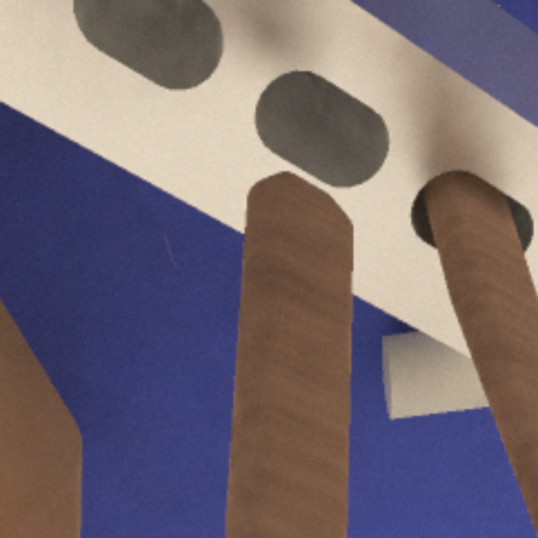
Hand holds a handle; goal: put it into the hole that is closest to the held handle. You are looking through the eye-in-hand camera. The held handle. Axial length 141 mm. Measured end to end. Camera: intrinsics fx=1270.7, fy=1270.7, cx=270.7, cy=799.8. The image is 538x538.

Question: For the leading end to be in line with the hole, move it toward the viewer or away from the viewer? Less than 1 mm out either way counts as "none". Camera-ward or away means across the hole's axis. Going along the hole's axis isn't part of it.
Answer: Away
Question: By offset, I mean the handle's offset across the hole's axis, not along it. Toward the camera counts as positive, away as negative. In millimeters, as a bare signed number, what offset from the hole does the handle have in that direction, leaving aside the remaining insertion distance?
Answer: 4
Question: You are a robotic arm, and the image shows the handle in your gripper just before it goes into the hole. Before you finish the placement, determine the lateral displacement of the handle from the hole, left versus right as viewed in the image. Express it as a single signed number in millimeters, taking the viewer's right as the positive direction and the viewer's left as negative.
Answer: -5 mm
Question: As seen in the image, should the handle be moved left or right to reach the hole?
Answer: Right
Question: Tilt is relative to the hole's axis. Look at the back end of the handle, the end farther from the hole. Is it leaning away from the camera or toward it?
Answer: Away
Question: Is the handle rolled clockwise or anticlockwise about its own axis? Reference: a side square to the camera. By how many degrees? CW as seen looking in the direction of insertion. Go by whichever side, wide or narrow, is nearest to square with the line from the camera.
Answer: Clockwise, 32°
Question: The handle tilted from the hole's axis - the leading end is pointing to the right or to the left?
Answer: Right
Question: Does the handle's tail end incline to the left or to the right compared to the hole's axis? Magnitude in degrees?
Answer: Left, 9°
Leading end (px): [301, 193]
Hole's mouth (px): [322, 131]
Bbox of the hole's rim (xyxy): [254, 71, 389, 187]
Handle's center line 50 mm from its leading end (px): [288, 488]
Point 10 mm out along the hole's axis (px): [329, 166]
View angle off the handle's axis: 41°
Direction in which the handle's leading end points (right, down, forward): [0.04, -0.92, 0.39]
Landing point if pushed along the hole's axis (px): [289, 112]
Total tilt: 14°
